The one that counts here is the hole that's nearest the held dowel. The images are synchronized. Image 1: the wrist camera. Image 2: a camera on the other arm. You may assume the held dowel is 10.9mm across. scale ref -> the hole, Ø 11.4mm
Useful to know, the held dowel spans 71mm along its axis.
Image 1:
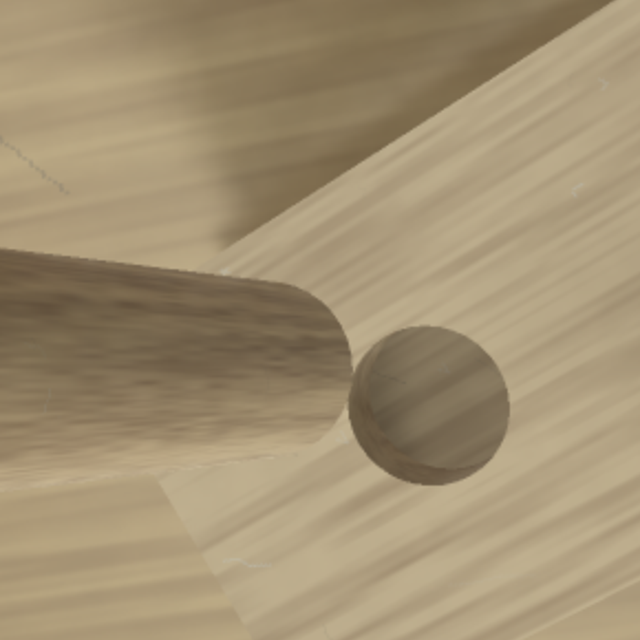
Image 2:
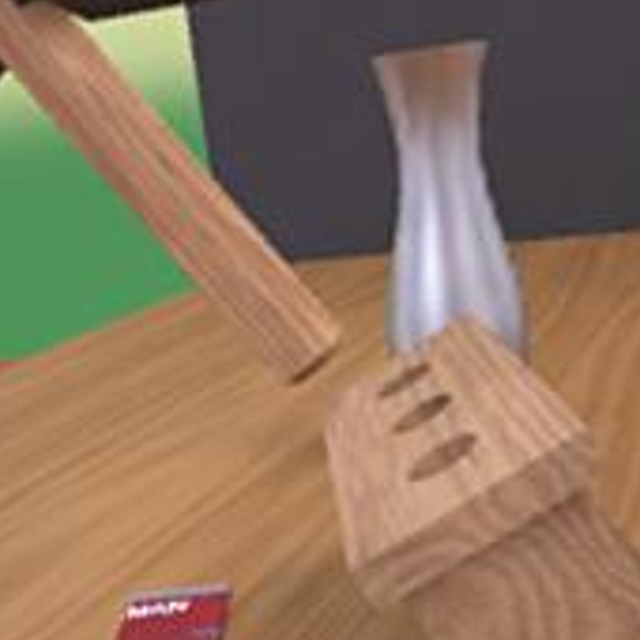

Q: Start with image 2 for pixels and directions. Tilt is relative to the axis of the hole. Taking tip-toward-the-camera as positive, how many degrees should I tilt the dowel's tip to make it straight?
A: -4 degrees
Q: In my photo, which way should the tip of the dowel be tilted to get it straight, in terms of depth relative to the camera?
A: Away from the camera
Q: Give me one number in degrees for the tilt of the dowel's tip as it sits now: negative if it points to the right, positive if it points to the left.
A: -8°
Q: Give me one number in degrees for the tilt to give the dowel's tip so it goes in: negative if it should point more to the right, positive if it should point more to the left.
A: +8°
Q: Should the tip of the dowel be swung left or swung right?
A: It should be swung left.
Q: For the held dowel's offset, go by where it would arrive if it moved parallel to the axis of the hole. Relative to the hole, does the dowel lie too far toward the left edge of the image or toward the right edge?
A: It lies too far toward the left edge.
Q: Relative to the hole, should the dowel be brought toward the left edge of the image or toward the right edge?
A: It should be brought toward the right edge.
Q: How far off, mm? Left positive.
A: 7 mm
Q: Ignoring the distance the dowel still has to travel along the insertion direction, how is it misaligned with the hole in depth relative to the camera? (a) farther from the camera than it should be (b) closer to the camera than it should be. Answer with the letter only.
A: b
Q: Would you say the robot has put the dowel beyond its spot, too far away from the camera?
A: No
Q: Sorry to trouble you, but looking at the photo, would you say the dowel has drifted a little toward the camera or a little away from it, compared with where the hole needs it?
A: toward
